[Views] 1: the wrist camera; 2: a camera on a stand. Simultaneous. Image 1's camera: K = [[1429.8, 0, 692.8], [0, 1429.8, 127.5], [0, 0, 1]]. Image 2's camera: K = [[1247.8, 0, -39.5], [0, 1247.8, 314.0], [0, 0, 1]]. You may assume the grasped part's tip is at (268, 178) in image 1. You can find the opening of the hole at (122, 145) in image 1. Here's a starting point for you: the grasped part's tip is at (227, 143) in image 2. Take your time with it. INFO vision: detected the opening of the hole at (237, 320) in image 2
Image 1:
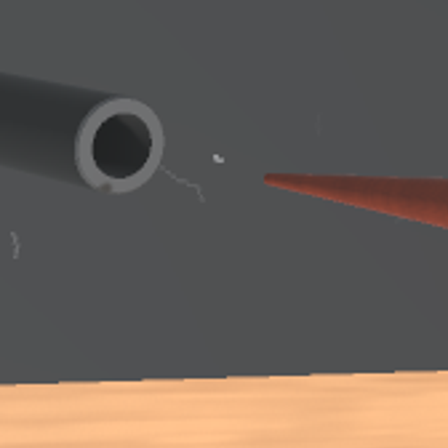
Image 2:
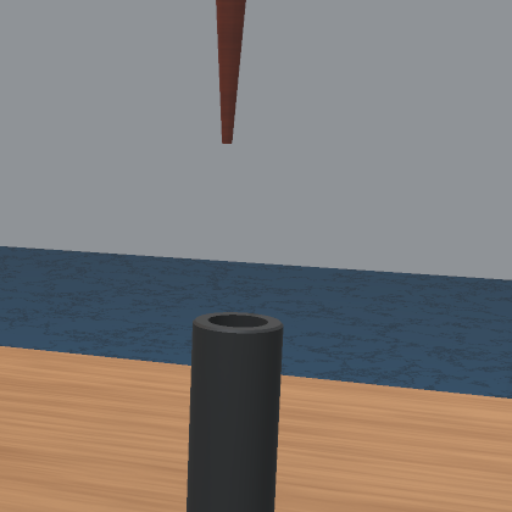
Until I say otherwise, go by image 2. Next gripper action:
Swing the grasped part's tail end 3° farther from the camera, pivoting on its tip. Shift the grasped part 2.7 mm right and 0.8 mm closer to the camera. Then push it straight in.
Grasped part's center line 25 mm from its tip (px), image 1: (404, 197)
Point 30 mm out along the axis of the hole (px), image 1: (261, 176)
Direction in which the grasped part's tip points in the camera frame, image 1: [-0.83, -0.07, 0.55]
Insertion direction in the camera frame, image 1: [-0.82, -0.13, 0.56]
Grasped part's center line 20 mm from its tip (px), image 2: (230, 11)
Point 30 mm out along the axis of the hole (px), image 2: (245, 131)
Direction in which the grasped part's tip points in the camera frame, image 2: [0.03, 0.97, 0.26]
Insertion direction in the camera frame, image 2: [0.01, 0.98, 0.21]
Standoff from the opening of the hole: 28.1 mm
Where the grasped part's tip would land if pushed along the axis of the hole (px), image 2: (220, 319)
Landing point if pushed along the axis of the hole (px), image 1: (139, 149)
